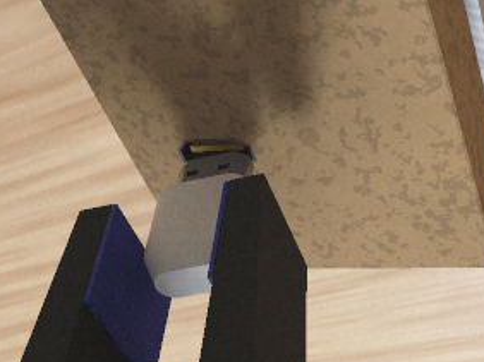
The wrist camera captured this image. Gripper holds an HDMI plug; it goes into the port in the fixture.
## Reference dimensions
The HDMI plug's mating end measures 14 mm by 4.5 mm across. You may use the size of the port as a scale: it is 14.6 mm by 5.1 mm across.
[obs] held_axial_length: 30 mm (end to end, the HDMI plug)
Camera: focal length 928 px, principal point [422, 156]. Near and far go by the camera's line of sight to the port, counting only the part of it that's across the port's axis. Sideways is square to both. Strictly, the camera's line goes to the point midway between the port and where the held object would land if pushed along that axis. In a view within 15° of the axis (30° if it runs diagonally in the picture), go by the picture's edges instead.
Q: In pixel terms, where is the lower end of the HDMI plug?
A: [215, 163]
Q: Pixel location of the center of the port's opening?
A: [215, 150]
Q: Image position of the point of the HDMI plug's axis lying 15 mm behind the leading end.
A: [204, 218]
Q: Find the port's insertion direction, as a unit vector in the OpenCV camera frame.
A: [0.19, -0.67, 0.71]
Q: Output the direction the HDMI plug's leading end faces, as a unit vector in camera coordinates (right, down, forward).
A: [-0.04, -0.65, 0.76]
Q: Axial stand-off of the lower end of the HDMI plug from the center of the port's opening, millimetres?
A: 1.8 mm
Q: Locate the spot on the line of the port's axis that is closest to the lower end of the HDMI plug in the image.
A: [211, 157]
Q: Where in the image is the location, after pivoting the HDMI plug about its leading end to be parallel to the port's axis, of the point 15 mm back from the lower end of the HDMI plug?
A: [186, 219]
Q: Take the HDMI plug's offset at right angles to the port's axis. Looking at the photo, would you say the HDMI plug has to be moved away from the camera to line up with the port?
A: No
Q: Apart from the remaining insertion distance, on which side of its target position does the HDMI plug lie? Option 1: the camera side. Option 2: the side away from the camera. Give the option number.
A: 2
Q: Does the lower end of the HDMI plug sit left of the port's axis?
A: no
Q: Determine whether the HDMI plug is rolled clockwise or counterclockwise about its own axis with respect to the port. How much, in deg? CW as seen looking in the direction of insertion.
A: 0.0°
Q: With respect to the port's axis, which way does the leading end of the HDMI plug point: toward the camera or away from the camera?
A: away
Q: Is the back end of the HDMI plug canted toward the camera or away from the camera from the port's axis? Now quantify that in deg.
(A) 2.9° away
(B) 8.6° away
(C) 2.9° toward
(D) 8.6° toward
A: D
